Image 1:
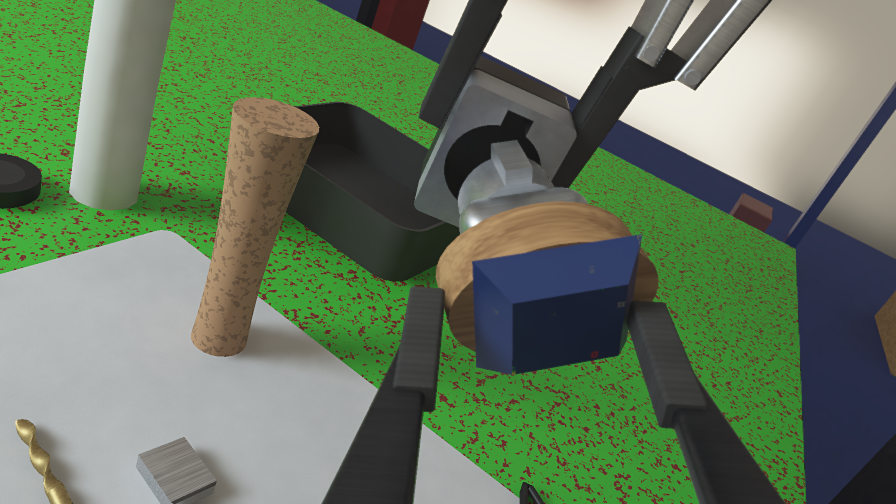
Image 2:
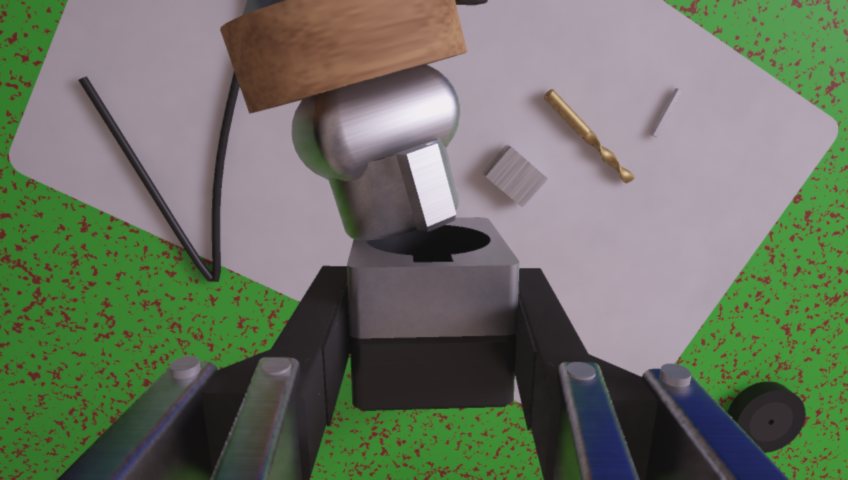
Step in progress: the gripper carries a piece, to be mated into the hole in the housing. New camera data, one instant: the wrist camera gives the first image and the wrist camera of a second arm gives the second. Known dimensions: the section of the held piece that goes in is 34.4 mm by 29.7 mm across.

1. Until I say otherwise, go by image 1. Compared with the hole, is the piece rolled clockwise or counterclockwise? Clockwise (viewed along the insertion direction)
counterclockwise

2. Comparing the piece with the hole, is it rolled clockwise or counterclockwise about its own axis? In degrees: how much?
counterclockwise, 27°

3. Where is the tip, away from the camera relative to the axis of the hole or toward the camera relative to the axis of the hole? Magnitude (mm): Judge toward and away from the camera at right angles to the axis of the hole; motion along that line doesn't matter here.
away, 7 mm

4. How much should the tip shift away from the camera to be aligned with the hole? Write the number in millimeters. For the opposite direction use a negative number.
-7

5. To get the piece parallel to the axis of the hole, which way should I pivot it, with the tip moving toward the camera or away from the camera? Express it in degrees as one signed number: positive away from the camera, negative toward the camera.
6

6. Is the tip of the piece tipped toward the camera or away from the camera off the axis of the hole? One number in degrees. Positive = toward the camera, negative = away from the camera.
6

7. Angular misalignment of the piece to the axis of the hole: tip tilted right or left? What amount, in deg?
left, 14°

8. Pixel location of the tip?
[503, 195]

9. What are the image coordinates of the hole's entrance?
[492, 171]

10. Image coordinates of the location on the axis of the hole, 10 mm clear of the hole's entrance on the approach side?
[492, 184]

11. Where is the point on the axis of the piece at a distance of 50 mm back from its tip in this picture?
[552, 297]

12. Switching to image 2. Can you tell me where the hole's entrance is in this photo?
[428, 238]

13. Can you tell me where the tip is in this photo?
[403, 219]

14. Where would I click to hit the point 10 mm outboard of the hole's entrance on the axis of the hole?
[428, 198]

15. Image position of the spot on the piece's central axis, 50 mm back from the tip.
[343, 14]

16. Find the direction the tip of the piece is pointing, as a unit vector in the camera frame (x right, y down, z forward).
[0.27, 0.93, 0.26]

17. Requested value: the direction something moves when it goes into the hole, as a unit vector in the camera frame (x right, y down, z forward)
[0.00, 0.97, 0.25]

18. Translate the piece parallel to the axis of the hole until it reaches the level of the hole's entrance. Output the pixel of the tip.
[403, 234]

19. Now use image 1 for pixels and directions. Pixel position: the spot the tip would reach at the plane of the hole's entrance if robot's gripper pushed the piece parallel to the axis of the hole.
[503, 189]
